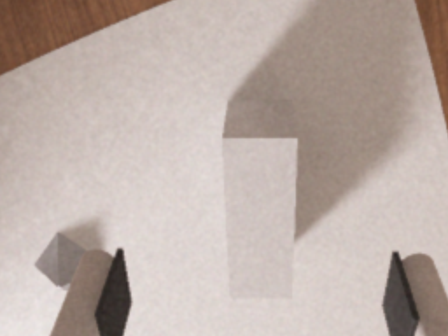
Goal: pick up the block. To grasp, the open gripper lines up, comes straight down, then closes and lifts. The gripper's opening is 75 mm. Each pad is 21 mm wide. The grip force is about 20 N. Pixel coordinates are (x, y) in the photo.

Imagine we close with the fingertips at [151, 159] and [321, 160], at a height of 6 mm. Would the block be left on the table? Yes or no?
No
